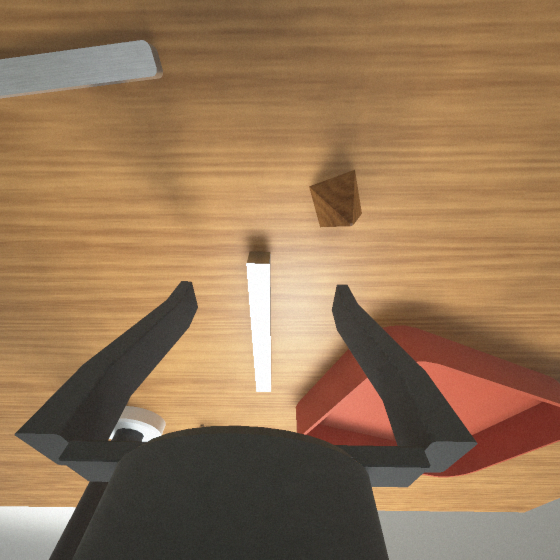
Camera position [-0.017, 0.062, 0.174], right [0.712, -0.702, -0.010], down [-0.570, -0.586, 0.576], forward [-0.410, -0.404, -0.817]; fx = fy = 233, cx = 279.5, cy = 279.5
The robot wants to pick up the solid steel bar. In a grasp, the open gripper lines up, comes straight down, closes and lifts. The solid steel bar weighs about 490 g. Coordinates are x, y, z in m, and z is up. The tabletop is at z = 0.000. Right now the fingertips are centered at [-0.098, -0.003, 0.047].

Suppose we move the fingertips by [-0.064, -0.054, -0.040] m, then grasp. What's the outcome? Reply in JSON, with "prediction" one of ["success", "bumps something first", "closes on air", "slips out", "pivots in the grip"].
{"prediction": "success"}

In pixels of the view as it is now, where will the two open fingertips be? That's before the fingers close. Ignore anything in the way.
[216, 333] and [309, 335]

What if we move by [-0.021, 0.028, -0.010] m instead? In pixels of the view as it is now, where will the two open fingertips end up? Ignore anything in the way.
[150, 280] and [285, 283]

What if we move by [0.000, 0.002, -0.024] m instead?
[202, 274] and [326, 276]
